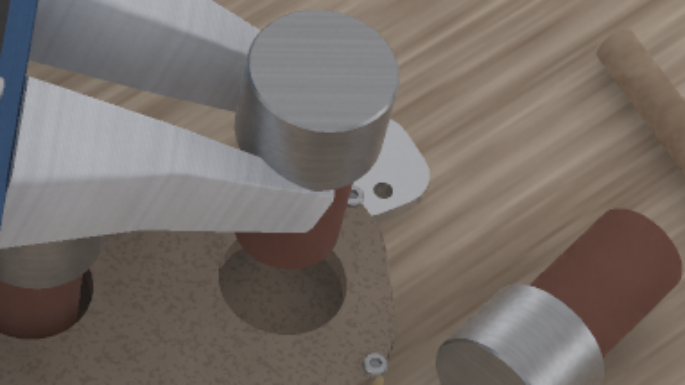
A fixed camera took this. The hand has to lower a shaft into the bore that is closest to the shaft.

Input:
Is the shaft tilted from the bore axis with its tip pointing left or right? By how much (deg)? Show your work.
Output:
Tip at (286, 224)
30 mm back along its center line: (309, 127)
If it were straight, that would be at (309, 128)
The difference has a component of 0.2 px left
At about 5.73 px/mm, that's 0.2 / 5.73 = 0.0 mm
Its top leans asin(0.0 / 30) = 0° that way
=> 0°

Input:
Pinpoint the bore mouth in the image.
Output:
(282, 280)

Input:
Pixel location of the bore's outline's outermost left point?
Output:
(219, 265)

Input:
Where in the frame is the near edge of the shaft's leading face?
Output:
(275, 267)

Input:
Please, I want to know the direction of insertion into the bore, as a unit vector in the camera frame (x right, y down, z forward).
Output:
[-0.04, 0.50, 0.86]

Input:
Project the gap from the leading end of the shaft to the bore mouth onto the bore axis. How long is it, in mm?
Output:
18.6 mm

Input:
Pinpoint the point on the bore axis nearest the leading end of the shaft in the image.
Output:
(296, 225)

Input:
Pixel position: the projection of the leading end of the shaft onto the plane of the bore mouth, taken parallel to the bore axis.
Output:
(272, 279)

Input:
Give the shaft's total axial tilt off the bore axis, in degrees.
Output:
0°
